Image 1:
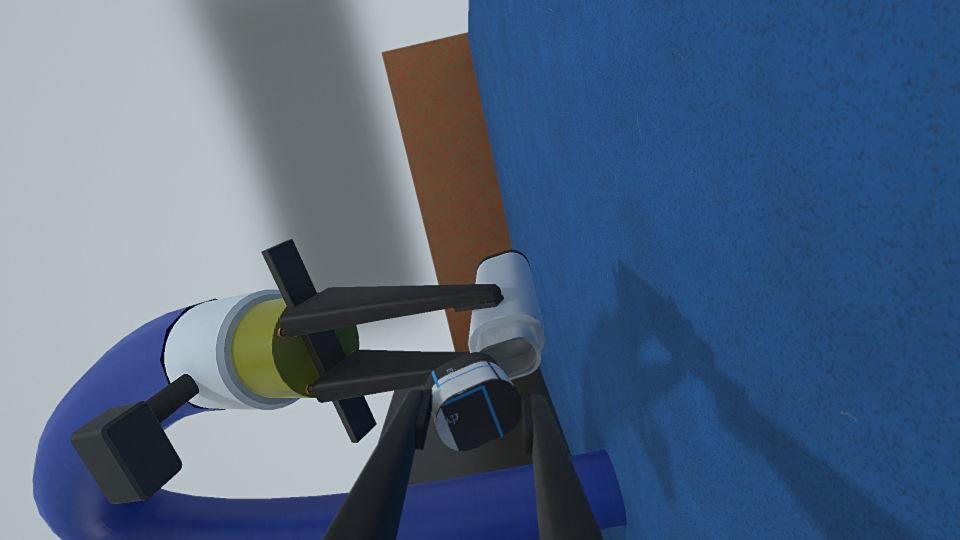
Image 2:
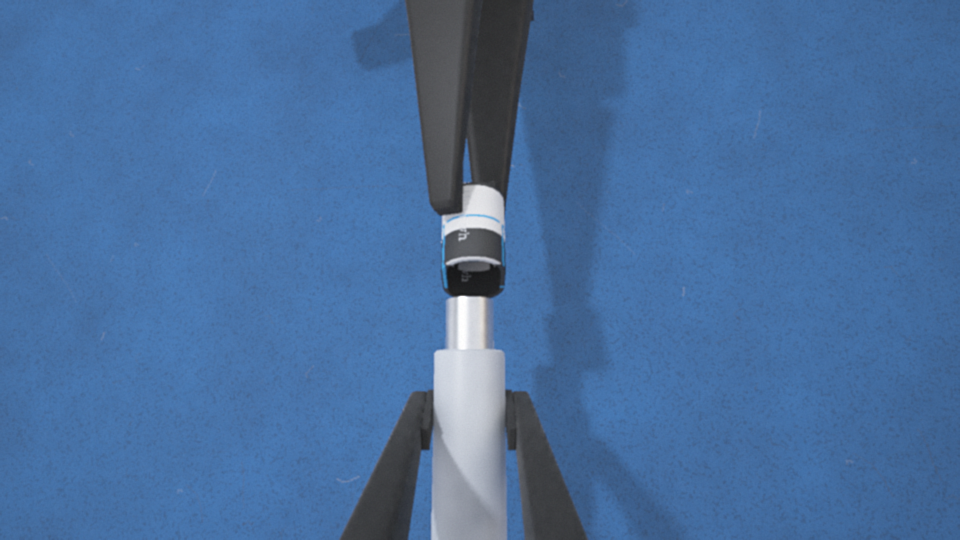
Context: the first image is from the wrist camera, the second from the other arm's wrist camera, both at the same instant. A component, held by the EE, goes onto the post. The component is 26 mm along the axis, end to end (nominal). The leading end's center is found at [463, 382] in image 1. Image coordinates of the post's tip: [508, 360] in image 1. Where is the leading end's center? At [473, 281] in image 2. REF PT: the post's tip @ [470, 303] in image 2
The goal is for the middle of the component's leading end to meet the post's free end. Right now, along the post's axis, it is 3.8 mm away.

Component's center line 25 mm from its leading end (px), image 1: [479, 413]
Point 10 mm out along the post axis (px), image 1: [508, 373]
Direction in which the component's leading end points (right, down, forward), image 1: [-0.23, -0.17, 0.96]
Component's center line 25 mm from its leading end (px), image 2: [473, 212]
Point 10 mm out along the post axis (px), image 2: [470, 273]
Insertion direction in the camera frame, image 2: [0.00, 0.97, -0.23]
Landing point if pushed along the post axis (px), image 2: [473, 293]
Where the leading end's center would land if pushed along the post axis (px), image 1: [463, 377]
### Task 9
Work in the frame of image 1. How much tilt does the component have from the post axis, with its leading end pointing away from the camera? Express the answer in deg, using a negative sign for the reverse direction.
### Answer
6
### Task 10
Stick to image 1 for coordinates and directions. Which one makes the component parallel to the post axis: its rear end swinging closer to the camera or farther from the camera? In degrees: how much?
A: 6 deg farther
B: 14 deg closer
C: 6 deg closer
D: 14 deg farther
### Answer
A
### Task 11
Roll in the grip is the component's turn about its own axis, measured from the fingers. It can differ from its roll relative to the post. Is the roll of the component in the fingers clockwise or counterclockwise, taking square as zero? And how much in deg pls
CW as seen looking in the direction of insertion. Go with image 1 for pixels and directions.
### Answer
Counterclockwise, 22 deg
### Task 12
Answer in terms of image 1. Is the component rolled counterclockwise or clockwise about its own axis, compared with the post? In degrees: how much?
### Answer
0 deg
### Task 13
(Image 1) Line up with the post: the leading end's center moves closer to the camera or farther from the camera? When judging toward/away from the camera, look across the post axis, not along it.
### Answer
Closer
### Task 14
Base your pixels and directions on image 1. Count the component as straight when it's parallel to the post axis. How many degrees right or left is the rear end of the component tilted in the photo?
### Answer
15° right.
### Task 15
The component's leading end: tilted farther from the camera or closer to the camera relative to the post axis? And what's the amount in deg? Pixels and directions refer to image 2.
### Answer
Closer, 16 deg
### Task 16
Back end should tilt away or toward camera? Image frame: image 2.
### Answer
toward
